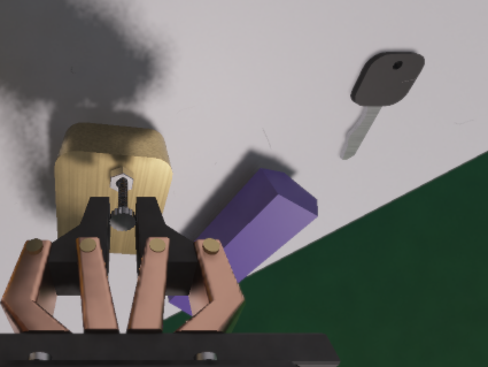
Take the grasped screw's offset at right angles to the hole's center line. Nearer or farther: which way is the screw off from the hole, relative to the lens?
Nearer
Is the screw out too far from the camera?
No
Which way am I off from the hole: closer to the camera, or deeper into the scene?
Closer to the camera.
